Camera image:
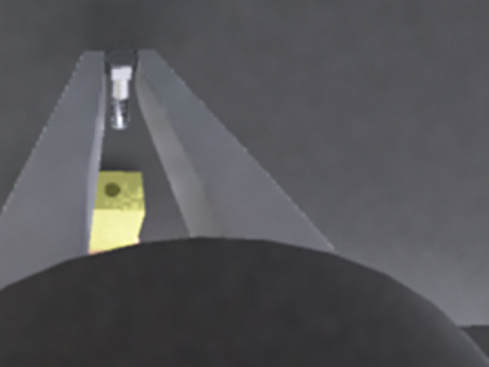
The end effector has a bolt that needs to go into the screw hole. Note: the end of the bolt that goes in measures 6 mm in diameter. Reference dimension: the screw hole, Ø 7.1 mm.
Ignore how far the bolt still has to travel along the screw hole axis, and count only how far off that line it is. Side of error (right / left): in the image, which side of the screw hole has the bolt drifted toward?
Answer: Left

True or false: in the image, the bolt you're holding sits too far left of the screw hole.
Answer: True

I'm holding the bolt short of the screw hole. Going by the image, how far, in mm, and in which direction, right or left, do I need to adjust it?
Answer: 2.0 mm, right

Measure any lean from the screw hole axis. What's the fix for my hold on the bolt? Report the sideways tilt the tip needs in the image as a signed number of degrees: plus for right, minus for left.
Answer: -6°

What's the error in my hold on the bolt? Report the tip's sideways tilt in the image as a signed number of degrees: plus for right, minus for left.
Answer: 6°

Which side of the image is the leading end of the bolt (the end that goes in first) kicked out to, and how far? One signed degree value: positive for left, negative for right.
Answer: -6°

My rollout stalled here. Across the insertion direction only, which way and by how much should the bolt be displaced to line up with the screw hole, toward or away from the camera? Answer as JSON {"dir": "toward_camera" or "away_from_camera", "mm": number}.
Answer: {"dir": "away_from_camera", "mm": 5.4}
